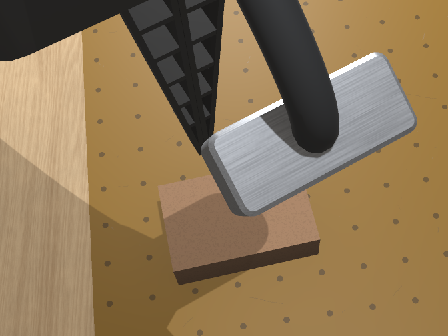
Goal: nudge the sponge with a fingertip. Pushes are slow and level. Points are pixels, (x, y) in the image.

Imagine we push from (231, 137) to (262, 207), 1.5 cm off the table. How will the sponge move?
It slides, and turns clockwise by about 25° (seen from above).
